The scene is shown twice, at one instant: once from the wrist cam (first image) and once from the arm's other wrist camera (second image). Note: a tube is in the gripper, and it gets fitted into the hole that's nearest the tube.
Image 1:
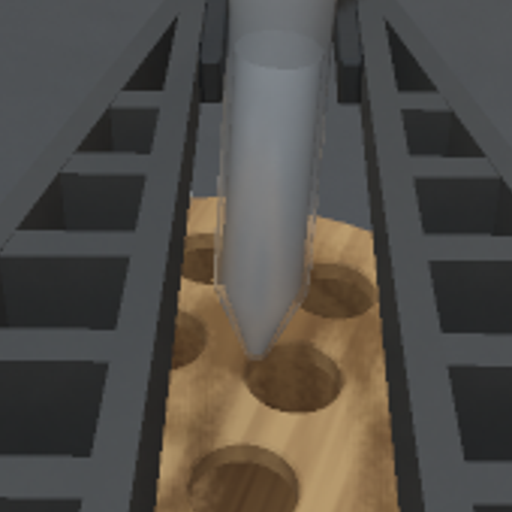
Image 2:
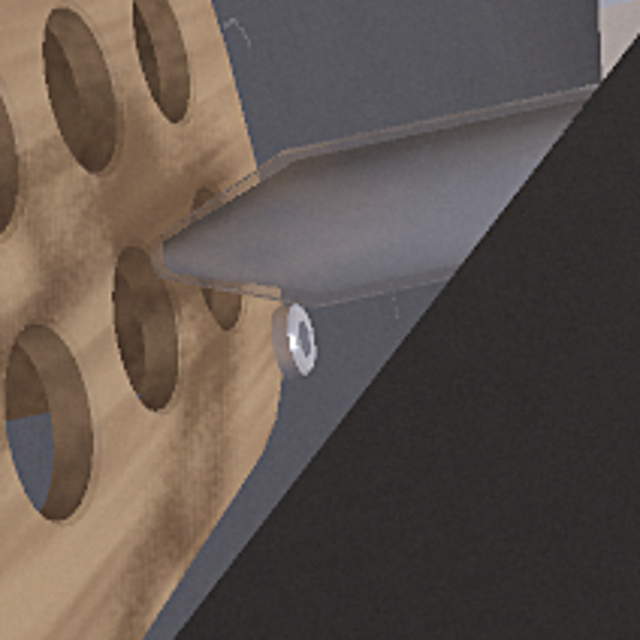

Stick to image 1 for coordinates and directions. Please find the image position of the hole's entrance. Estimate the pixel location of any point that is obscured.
[293, 374]
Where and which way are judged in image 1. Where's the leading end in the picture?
[255, 352]
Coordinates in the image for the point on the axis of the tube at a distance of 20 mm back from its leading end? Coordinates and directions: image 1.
[266, 217]
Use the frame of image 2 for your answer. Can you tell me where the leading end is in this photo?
[158, 258]
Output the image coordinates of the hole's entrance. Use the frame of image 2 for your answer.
[150, 326]
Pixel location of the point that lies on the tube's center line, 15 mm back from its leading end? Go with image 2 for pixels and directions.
[359, 216]
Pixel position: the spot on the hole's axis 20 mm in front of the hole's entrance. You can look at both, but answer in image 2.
[416, 270]
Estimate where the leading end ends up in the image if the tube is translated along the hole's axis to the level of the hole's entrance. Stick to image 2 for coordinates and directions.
[130, 264]
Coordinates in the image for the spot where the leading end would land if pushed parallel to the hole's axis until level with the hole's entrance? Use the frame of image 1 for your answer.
[254, 366]
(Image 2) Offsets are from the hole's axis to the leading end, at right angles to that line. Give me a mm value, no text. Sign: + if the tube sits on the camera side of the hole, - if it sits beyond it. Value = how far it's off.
1.7
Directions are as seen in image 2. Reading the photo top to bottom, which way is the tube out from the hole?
Toward the top
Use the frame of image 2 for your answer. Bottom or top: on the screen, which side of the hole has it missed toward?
top
